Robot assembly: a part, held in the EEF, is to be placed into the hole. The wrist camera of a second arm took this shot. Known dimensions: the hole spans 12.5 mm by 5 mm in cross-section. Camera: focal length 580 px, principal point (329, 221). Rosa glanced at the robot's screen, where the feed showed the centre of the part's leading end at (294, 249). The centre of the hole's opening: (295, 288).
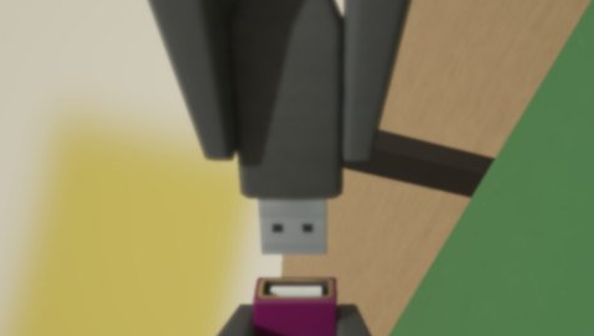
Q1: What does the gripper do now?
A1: It's lined up and straight, so push it straight in.
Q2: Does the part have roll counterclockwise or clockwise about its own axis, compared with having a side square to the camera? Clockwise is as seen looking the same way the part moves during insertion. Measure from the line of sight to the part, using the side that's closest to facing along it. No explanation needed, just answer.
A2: clockwise
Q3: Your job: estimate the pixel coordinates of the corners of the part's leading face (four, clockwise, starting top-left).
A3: (262, 242), (327, 242), (326, 255), (260, 255)
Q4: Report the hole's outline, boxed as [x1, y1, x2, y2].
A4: [261, 280, 328, 295]
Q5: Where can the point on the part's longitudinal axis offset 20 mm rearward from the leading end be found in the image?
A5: (290, 147)
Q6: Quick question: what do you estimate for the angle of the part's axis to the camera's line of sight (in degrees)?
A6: 58
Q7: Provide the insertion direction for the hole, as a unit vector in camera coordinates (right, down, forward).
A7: [0.00, 0.87, 0.49]
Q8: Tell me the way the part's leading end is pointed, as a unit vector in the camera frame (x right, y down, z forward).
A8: [0.00, 0.87, 0.49]
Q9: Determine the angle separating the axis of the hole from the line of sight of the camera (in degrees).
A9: 54
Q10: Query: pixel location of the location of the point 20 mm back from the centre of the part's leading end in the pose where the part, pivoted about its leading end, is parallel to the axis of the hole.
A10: (290, 147)
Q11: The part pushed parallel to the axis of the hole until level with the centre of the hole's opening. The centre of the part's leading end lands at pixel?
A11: (295, 288)
